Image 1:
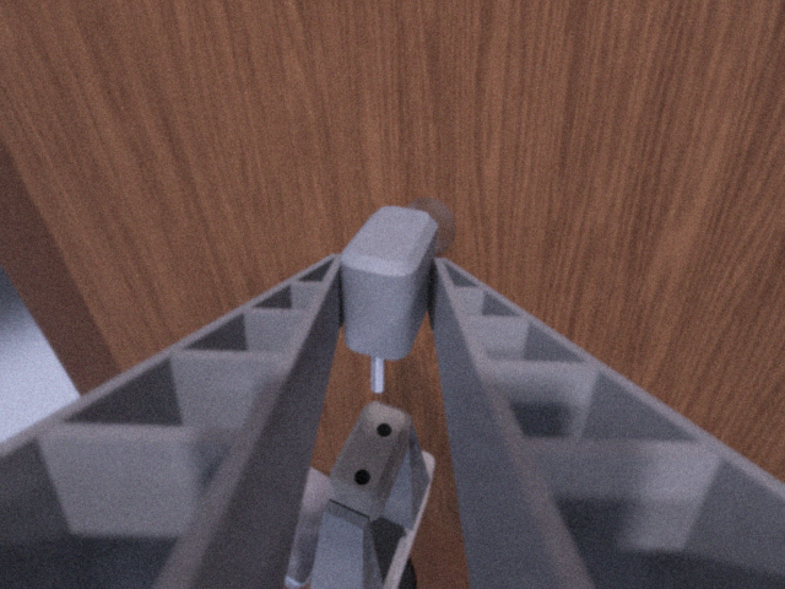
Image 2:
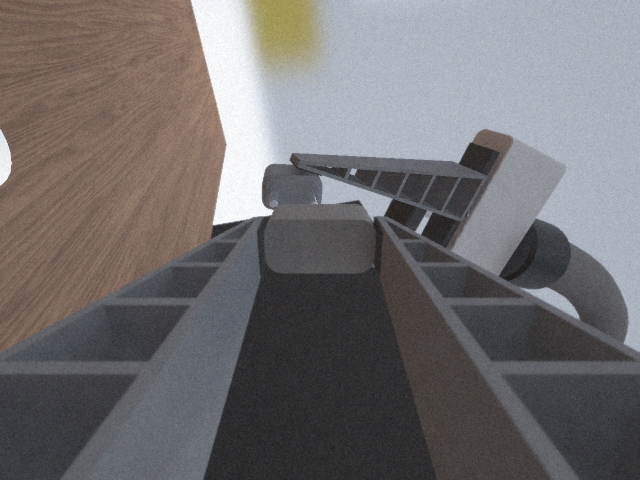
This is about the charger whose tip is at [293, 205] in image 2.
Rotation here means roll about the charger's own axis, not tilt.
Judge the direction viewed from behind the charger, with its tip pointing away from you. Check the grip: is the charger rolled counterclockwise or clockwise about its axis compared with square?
clockwise
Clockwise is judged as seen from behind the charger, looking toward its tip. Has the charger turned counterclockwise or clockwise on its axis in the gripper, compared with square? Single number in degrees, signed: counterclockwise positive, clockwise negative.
-17
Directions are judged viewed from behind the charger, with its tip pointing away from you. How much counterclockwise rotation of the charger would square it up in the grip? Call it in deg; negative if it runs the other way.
17
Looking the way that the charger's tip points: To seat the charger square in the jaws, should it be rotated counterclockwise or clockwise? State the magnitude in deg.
counterclockwise, 17°
